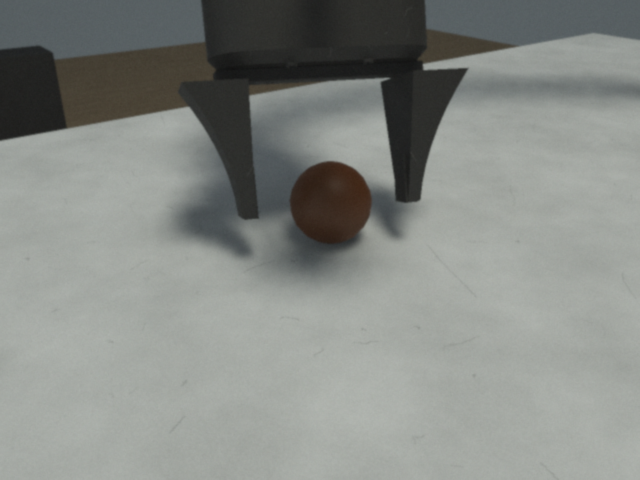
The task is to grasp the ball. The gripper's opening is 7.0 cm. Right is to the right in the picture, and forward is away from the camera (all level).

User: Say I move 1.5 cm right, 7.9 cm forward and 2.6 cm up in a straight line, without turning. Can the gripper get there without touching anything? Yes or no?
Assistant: Yes
